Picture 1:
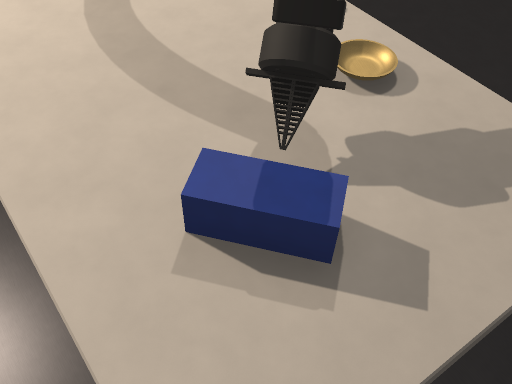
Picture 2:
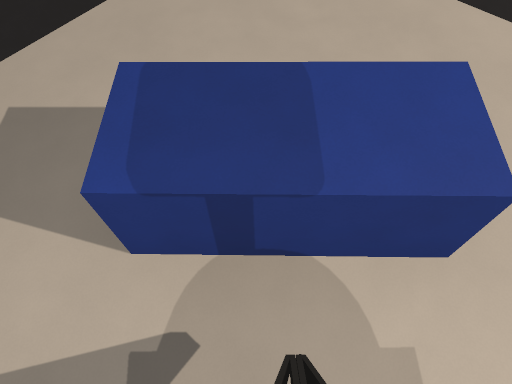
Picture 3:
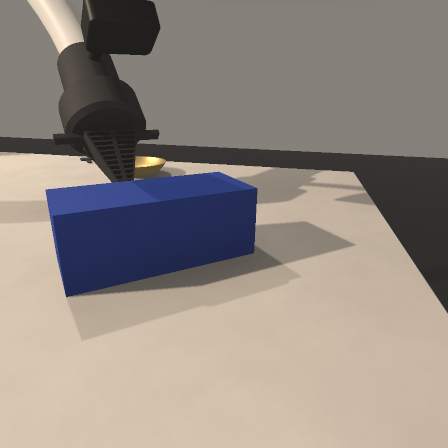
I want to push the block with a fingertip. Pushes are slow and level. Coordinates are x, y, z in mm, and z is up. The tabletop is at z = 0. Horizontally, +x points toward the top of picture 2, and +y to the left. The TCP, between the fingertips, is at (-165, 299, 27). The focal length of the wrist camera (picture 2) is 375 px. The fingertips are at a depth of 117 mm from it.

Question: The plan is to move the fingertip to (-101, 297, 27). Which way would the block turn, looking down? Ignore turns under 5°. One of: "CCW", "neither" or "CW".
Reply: neither

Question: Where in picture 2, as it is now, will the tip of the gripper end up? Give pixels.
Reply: (292, 185)
